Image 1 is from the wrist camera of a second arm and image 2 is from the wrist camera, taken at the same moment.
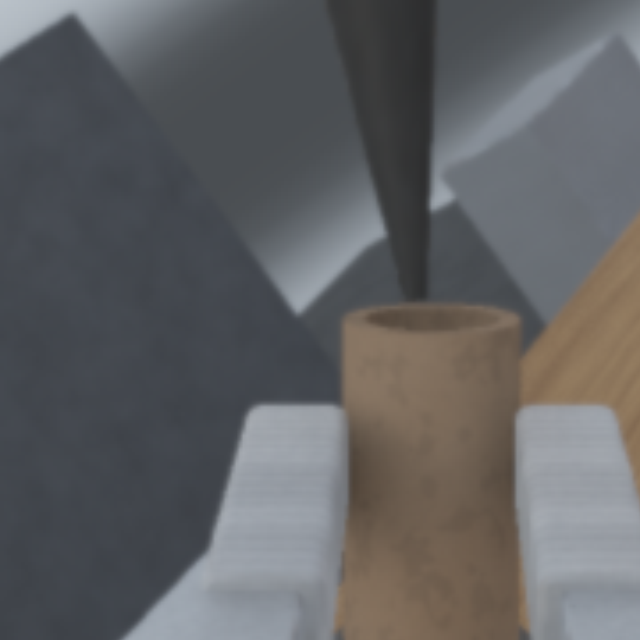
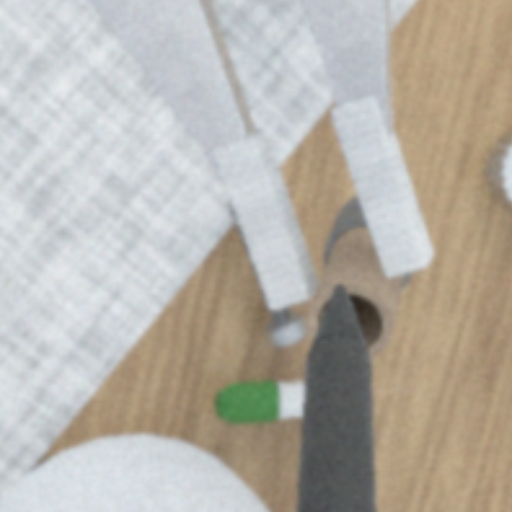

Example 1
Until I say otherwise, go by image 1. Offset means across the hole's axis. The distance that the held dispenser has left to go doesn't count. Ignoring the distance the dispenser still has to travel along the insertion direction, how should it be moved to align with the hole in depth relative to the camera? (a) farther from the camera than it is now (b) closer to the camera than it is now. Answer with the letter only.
a
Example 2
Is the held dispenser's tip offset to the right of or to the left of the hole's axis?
Left
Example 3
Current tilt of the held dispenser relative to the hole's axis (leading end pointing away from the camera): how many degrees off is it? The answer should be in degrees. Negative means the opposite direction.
-3.2
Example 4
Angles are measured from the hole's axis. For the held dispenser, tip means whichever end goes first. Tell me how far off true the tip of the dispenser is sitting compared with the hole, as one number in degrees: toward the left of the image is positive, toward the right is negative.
-6.5°
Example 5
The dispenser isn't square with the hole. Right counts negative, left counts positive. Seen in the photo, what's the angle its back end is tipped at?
6.5°
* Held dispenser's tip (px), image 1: [415, 300]
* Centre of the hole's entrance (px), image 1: [431, 318]
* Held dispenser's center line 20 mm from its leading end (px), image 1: [389, 67]
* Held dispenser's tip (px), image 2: [339, 288]
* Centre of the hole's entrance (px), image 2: [350, 323]
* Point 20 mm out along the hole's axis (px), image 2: [335, 373]
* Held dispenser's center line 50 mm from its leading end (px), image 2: [337, 431]
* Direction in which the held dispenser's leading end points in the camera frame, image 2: [0.00, -0.45, 0.89]
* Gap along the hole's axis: 3 mm
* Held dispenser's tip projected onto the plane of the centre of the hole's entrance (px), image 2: [342, 282]
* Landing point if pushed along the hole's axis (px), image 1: [415, 335]
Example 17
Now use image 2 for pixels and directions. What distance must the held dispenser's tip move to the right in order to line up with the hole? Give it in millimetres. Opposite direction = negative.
4
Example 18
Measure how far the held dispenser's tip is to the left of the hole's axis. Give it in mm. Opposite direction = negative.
4
